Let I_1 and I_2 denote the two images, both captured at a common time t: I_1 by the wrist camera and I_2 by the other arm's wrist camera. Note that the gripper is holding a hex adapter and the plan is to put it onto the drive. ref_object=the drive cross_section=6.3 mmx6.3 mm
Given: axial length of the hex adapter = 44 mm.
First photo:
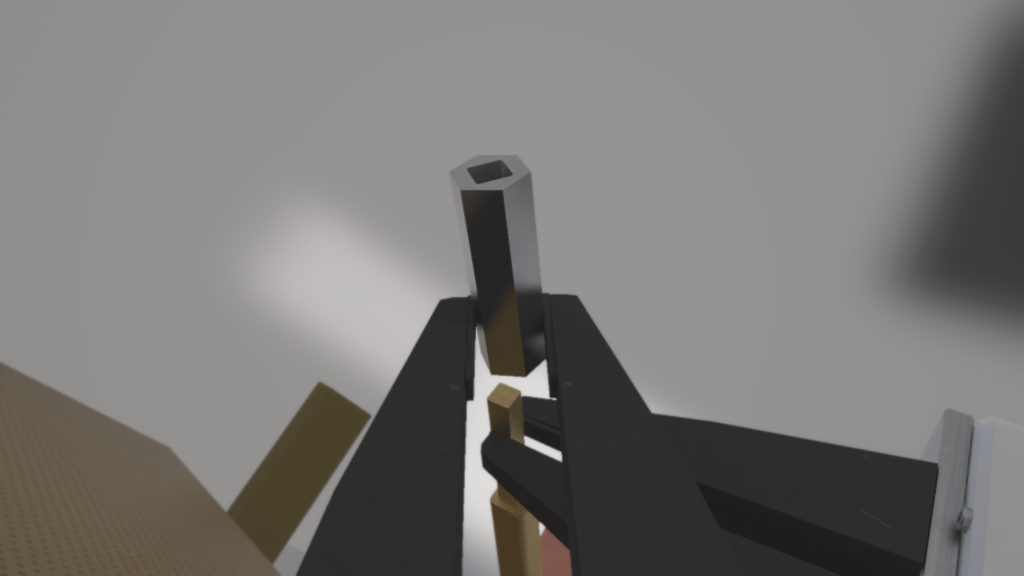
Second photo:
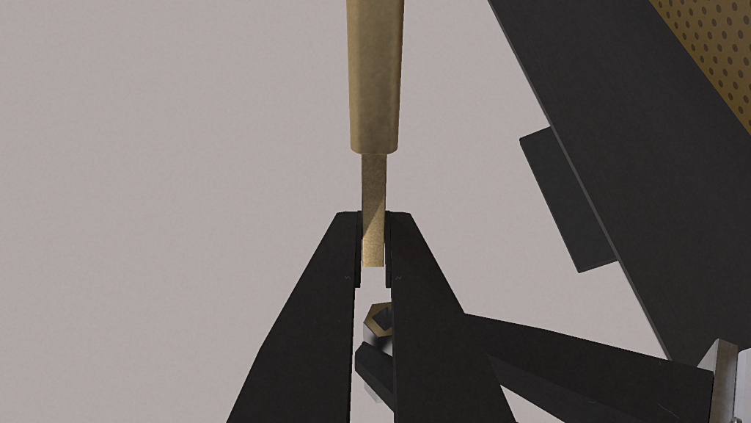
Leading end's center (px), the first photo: (514, 356)
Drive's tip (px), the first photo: (503, 395)
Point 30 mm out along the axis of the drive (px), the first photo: (494, 299)
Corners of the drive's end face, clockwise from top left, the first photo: (499, 381), (521, 391), (508, 408), (485, 399)
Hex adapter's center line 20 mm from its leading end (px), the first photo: (504, 281)
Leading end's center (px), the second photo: (386, 318)
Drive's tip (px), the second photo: (373, 259)
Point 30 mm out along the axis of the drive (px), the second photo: (372, 320)
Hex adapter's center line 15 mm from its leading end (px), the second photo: (385, 344)
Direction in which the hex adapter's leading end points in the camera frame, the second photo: [0.01, -0.73, -0.69]
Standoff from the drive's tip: 0.0199 m
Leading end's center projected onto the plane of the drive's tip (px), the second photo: (387, 276)
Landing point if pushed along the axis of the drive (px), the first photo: (519, 417)
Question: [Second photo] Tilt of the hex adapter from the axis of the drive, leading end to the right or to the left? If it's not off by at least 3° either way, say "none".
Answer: none
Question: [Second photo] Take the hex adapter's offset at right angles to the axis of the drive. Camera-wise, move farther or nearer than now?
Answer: Farther
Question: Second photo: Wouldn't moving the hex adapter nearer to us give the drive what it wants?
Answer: No
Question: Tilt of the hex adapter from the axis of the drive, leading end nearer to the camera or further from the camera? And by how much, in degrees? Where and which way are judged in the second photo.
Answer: 3° nearer
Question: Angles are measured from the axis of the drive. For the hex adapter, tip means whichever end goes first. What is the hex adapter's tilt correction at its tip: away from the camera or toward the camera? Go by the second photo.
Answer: The tip needs 3° away from the camera.
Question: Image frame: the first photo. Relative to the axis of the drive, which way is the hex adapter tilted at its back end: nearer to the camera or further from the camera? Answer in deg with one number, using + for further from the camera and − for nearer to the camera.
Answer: +1
